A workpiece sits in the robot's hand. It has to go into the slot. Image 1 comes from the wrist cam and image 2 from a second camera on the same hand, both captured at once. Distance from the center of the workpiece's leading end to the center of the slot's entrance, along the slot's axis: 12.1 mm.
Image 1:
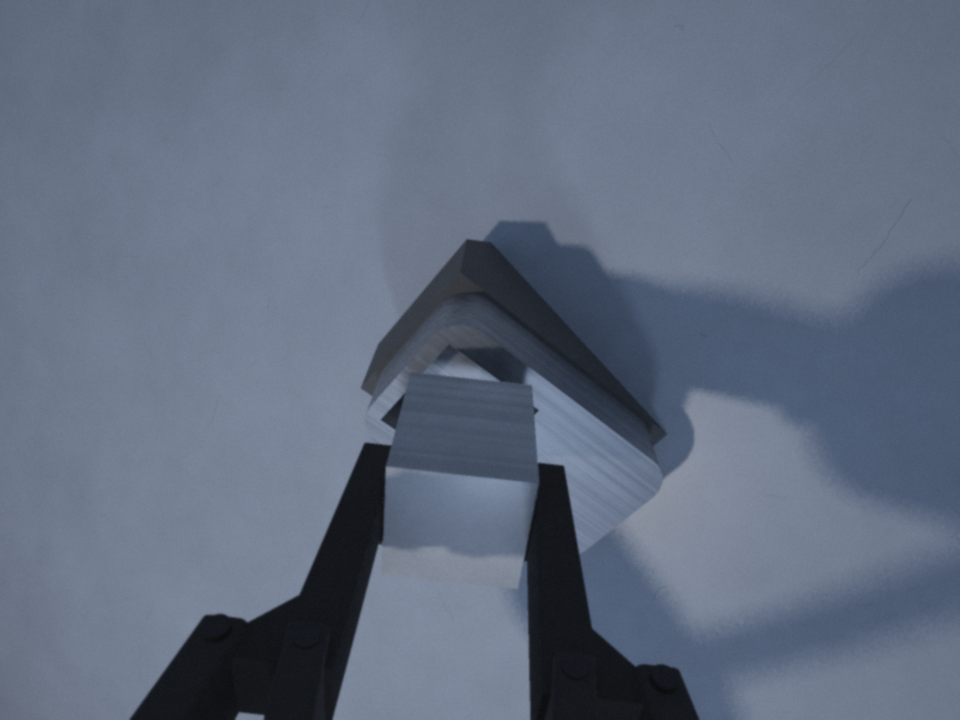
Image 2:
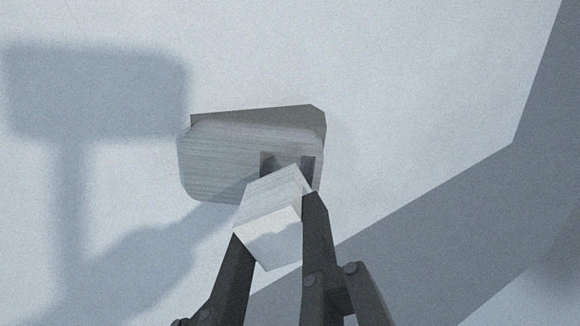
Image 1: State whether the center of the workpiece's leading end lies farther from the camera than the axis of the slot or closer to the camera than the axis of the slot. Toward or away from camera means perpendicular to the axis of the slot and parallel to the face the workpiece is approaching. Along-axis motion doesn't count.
Closer
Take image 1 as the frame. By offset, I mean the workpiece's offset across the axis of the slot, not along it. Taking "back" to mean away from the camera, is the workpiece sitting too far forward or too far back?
too far forward
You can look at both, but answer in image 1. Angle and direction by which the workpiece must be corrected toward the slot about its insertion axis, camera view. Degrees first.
33° clockwise
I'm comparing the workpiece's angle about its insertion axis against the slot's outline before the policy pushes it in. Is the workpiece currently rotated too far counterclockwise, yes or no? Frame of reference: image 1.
Yes.
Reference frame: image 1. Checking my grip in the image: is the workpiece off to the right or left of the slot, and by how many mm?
Right, 2.4 mm
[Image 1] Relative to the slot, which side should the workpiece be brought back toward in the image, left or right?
Left
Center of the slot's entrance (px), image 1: (458,415)
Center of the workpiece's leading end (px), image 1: (465,428)
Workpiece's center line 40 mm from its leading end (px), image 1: (456,528)
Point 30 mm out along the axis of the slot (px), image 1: (450,478)
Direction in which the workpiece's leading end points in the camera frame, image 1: [0.03, -0.48, 0.88]
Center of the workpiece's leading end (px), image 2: (284,194)
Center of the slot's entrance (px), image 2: (285,177)
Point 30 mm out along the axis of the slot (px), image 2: (282,205)
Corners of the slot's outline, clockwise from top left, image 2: (260,150), (316,156), (309,201), (258,196)
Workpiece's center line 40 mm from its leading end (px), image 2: (277,240)
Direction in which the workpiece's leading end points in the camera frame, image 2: [0.07, -0.48, 0.87]
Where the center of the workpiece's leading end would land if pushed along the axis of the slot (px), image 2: (285,183)
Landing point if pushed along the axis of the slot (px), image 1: (468,405)
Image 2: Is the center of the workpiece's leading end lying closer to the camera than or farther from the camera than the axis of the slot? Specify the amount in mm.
Farther, 4.7 mm
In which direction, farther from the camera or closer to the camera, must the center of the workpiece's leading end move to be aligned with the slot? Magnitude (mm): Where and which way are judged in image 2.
Closer, 4.7 mm
